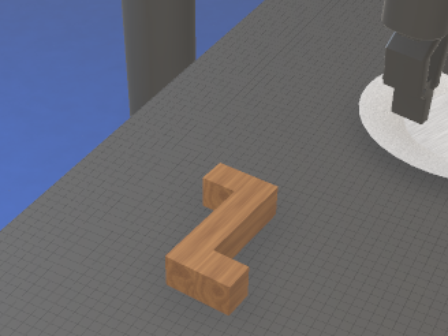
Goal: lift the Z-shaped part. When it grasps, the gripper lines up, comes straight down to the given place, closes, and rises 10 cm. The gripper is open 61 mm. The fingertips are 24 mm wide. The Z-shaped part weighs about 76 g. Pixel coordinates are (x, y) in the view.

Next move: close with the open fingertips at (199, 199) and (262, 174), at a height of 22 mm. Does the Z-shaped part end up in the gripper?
Yes
